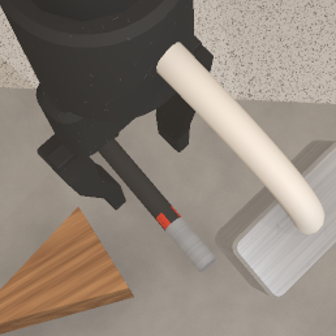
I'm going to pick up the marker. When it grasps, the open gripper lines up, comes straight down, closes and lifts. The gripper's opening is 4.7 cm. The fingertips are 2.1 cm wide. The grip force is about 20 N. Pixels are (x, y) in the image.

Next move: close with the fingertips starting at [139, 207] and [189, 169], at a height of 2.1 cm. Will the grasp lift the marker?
No.
